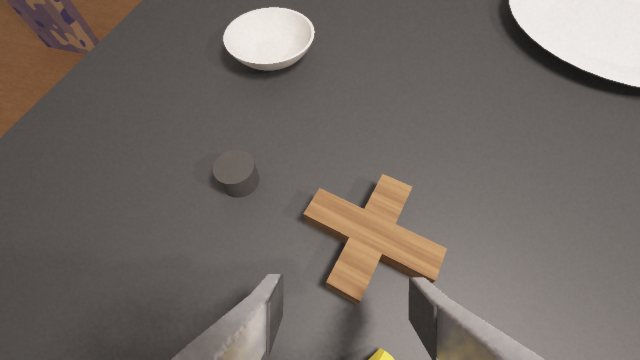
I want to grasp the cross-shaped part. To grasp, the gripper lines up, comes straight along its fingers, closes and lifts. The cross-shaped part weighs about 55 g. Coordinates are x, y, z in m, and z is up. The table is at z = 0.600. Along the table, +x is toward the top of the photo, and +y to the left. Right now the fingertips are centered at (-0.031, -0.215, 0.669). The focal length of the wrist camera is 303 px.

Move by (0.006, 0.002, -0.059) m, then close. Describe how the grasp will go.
It slips out as the fingers close.
